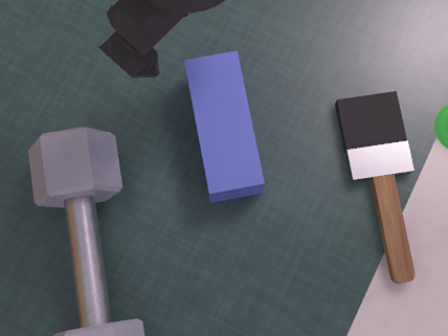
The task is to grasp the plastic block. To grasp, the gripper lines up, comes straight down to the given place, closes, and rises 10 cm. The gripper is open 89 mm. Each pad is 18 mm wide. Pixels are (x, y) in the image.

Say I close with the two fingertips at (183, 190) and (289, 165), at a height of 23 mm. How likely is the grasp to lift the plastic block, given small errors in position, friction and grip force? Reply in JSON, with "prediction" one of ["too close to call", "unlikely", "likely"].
{"prediction": "likely"}
